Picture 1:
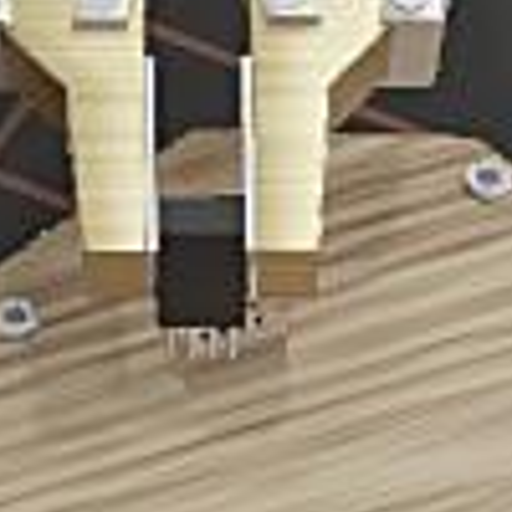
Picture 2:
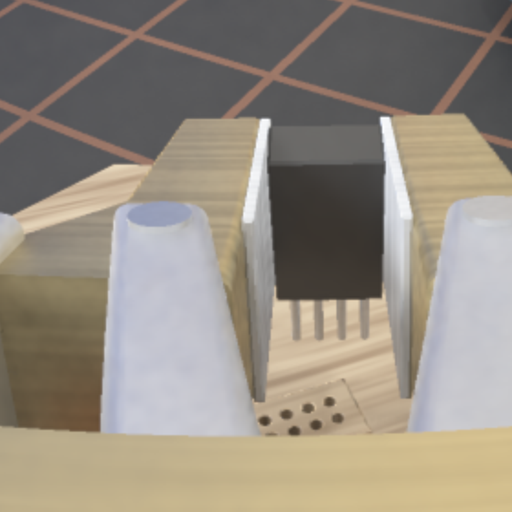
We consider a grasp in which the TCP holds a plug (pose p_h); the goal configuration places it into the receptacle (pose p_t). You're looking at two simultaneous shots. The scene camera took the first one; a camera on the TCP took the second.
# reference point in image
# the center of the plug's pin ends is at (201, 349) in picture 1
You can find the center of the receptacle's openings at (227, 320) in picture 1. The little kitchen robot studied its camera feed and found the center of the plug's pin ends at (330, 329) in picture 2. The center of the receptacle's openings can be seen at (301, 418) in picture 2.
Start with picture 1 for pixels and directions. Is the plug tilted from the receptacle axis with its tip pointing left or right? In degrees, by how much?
0°
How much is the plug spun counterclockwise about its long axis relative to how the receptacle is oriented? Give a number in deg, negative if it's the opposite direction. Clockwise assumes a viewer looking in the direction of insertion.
-20
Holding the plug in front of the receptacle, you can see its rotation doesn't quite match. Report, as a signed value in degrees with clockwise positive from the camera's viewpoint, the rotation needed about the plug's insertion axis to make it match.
-20 degrees
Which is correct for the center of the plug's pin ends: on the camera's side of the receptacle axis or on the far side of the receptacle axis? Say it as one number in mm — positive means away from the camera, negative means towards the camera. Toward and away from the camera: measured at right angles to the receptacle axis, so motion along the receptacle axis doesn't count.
-9.0
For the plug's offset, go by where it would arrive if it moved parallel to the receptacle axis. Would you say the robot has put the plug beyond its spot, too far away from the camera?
No
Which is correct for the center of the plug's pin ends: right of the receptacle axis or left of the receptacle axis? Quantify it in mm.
Left, 3.4 mm
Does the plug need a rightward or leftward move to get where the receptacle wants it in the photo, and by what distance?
Rightward, 3.4 mm
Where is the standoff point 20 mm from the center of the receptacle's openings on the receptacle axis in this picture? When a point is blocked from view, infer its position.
(227, 221)
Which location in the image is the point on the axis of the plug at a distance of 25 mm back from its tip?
(200, 222)
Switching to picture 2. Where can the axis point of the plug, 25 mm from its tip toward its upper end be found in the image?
(326, 157)
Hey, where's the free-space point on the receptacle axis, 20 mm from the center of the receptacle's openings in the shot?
(293, 297)
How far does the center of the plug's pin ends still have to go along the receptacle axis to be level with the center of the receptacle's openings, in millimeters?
5.3 mm
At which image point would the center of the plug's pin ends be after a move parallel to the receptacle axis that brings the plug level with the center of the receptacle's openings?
(331, 358)
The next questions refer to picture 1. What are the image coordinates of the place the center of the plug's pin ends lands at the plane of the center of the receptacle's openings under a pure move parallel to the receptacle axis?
(202, 374)
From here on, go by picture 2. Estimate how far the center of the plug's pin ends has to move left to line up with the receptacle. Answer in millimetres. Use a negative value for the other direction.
+3.7
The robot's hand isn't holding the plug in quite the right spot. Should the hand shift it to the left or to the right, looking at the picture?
It should shift it to the left.
